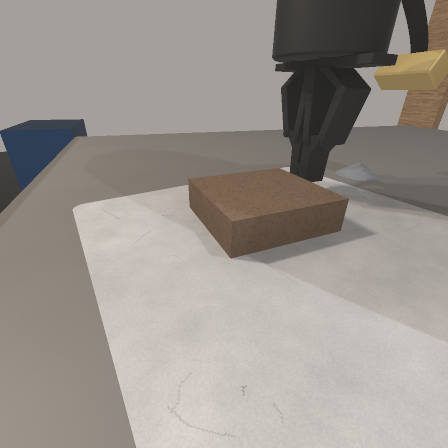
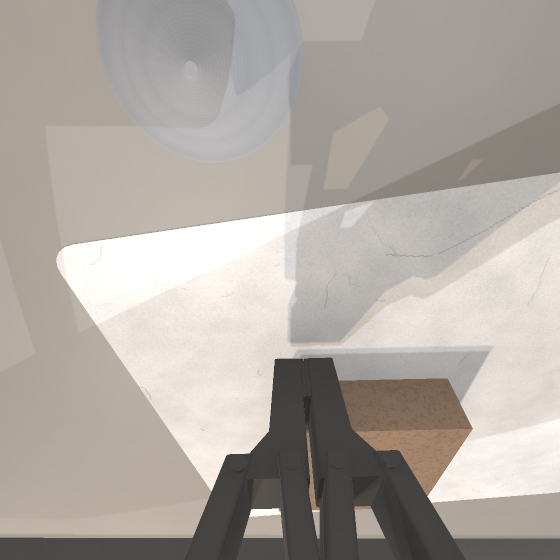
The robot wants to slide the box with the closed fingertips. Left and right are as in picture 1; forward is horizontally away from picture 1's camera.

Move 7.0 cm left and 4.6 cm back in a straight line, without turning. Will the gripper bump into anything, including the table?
Yes
